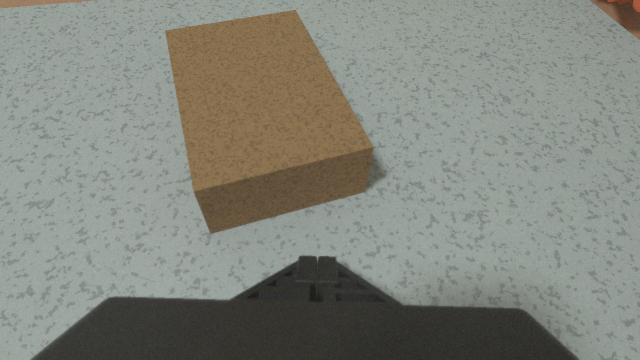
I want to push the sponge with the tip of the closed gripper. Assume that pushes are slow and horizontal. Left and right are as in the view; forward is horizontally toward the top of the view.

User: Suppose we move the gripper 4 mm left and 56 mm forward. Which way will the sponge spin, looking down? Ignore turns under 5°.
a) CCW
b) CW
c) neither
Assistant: a

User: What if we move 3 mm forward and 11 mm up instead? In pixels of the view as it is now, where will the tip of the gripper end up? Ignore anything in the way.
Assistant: (317, 250)

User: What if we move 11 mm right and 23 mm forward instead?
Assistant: (344, 218)
